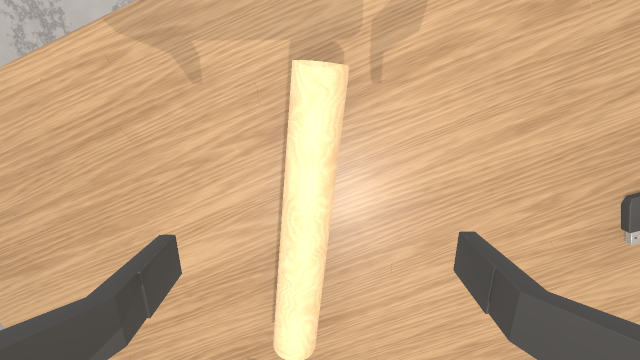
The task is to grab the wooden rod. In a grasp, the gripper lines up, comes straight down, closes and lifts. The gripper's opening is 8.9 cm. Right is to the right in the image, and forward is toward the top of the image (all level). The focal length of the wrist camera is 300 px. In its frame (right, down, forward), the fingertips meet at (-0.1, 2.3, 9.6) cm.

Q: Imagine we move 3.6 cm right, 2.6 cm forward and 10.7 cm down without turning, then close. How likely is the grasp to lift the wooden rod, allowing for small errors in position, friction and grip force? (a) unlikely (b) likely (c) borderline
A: a

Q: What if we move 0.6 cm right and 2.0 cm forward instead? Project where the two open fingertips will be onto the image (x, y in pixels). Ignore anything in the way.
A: (188, 196) and (483, 193)

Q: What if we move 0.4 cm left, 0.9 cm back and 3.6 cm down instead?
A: (209, 227) and (409, 224)

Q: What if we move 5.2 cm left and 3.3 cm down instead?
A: (89, 213) and (300, 211)
